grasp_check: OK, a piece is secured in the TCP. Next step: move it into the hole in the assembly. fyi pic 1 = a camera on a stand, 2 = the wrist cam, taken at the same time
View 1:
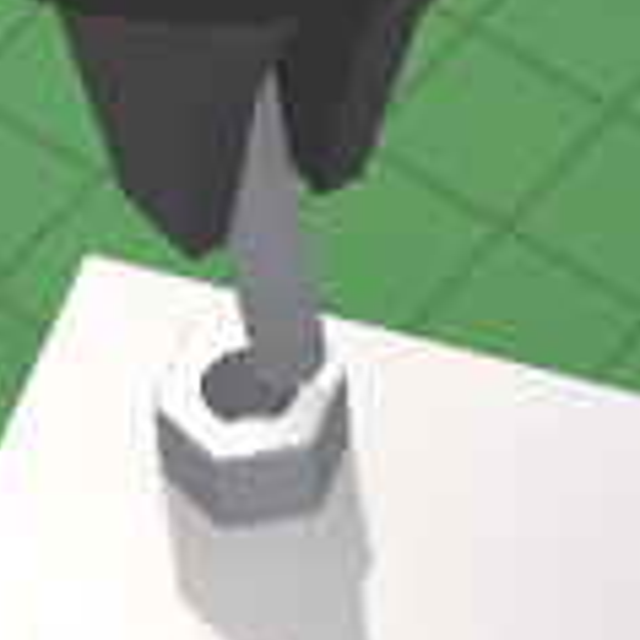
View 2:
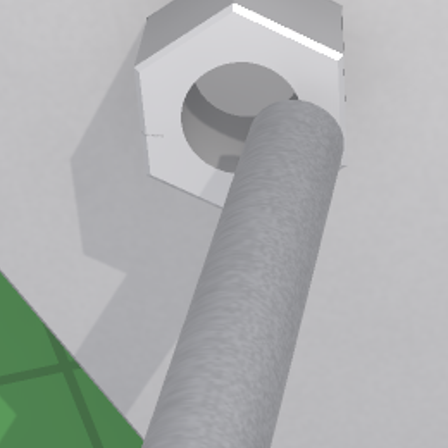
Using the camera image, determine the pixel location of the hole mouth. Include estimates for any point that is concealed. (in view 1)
[249, 386]

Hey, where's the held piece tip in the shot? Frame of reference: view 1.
[288, 353]

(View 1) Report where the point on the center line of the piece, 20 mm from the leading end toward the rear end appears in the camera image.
[268, 253]

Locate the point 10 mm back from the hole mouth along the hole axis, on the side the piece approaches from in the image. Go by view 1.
[242, 318]

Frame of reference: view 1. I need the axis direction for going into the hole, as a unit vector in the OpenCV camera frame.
[-0.03, 0.58, 0.81]

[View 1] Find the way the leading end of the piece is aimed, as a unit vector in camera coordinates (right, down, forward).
[-0.01, 0.41, 0.91]

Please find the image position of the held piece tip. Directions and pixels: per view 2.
[296, 141]

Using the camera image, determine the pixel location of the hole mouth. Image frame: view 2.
[241, 119]

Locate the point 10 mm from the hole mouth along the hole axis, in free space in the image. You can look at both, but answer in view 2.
[235, 181]

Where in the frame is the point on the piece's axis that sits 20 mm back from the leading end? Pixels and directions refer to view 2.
[244, 319]

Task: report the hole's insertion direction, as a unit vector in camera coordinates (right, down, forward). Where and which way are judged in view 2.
[0.09, -0.53, 0.84]

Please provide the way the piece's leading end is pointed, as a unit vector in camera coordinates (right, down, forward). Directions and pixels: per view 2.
[0.23, -0.63, 0.74]

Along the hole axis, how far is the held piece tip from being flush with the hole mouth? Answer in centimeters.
0.22 cm

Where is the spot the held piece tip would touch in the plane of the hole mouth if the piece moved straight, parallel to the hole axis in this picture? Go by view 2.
[296, 128]

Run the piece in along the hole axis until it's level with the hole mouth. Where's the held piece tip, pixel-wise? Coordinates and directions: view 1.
[289, 368]

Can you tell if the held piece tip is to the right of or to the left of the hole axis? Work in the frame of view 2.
right

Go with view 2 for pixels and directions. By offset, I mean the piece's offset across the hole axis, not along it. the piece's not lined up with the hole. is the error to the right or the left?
to the right

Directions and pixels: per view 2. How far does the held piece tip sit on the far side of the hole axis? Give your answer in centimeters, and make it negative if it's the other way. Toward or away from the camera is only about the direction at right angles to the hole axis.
0.05

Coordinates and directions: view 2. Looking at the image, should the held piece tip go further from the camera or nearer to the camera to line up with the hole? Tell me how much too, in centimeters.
0.05 cm nearer

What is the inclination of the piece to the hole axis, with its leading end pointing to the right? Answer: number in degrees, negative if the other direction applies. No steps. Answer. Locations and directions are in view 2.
8

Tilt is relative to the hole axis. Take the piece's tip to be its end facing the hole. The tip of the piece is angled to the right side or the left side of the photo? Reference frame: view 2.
It is angled to the right side.

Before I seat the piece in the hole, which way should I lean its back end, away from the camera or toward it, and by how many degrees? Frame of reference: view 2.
Toward the camera, by 8 degrees.

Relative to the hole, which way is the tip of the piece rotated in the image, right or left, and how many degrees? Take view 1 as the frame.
Right, 3 degrees
